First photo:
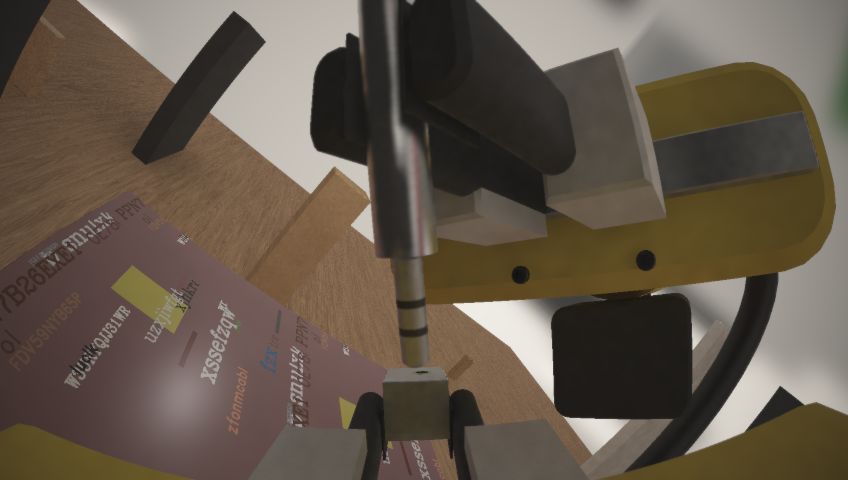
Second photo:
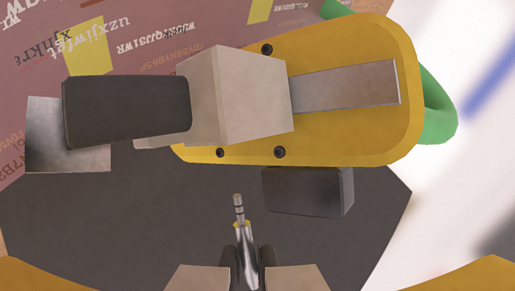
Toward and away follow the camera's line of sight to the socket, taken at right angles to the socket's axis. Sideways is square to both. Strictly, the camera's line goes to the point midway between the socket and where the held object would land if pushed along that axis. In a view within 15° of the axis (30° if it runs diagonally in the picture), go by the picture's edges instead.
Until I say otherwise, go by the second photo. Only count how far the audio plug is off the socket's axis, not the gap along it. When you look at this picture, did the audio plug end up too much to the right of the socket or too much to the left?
right
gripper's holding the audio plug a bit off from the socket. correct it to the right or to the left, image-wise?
to the left
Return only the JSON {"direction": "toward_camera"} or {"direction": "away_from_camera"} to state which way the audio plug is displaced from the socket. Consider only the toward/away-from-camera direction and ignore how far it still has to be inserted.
{"direction": "away_from_camera"}
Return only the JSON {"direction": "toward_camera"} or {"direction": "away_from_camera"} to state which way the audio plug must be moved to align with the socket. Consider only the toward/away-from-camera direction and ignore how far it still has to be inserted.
{"direction": "toward_camera"}
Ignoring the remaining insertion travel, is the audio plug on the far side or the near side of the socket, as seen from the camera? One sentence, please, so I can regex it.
It is on the far side.
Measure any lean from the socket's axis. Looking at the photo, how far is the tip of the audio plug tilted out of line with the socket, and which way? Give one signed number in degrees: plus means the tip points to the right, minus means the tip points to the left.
-11°
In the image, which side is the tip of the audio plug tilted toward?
Left
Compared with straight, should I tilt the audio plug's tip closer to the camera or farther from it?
Farther from the camera.
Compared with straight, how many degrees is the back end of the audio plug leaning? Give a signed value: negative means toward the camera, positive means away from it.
+9°
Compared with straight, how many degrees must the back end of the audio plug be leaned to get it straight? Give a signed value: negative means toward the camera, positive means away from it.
-9°
